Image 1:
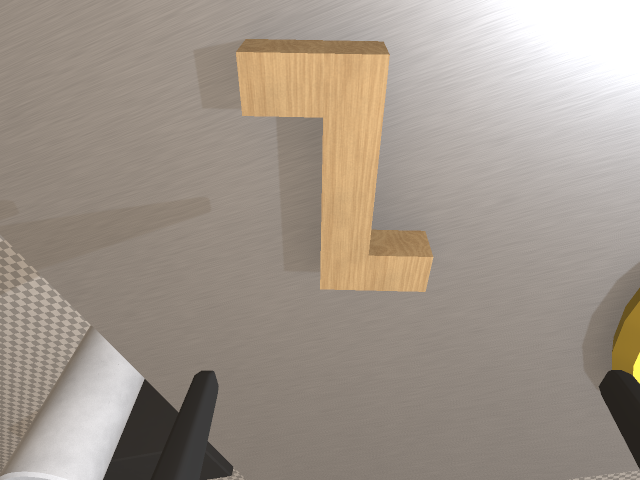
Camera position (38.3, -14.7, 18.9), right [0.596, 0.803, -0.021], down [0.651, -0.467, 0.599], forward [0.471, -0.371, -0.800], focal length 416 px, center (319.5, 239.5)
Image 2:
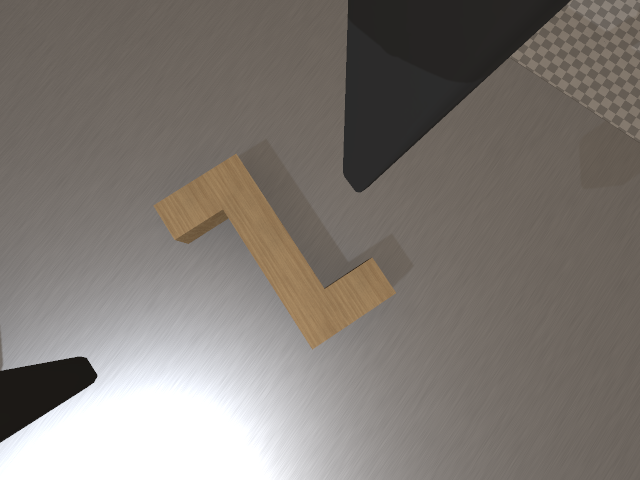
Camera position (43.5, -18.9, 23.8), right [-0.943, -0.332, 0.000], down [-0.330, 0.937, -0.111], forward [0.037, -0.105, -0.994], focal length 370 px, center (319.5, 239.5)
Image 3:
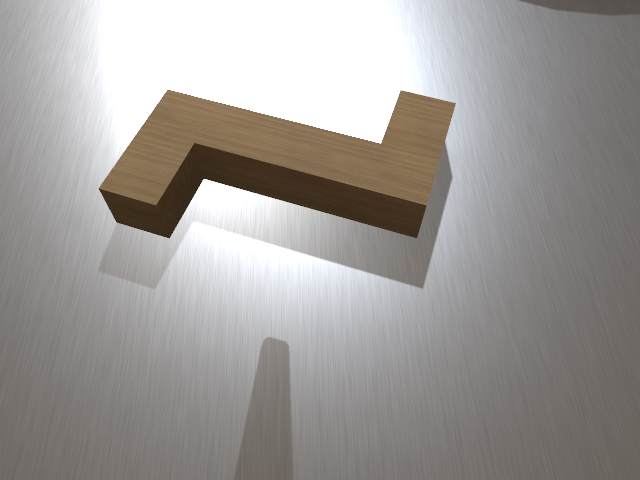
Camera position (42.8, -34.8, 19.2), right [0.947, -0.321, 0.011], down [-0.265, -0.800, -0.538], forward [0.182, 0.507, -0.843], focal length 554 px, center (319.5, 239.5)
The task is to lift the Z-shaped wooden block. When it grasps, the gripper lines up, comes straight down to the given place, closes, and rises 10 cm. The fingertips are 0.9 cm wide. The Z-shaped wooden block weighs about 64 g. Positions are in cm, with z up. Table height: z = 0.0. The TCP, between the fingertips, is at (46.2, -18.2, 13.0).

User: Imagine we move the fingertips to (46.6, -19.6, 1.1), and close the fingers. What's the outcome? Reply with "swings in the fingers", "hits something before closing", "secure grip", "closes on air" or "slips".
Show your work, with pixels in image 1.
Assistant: Open fingertips: (255, 179) and (443, 176)
Their height above the table: 1.1 cm
Way in: clear.
The fingers overlap it by 1.2 cm from their tips.
Width at the pads: 2.4 cm
Once gripped, the pads press on it head-on.
Weight: about 64 g
Center of mass: (347, 182), 0.2 cm horizontally from the middle of where it's gripped
The pads can hold that.
Answer: secure grip

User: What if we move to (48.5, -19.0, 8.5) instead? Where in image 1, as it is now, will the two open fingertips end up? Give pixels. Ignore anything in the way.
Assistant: (273, 309) and (528, 308)

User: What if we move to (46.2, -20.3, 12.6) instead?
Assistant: (163, 393) and (507, 393)
